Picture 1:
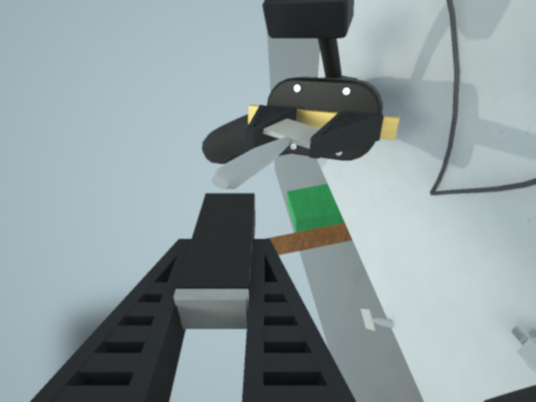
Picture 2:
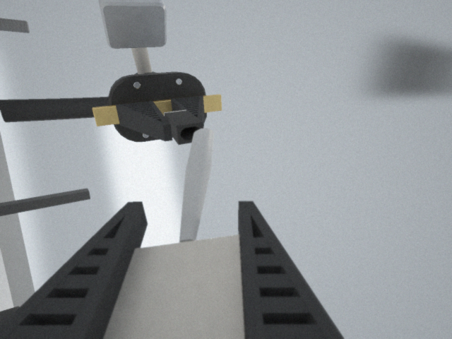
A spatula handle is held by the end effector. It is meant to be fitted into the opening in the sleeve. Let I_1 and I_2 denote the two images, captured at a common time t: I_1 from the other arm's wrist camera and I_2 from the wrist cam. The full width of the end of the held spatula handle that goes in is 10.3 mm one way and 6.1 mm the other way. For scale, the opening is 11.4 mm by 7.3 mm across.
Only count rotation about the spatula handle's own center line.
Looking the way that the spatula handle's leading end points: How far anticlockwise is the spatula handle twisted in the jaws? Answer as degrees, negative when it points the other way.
11
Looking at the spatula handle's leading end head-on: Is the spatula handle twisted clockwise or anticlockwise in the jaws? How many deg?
clockwise, 11°
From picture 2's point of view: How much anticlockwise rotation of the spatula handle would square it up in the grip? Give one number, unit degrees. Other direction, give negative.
-11
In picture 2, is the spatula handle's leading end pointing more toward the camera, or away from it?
away
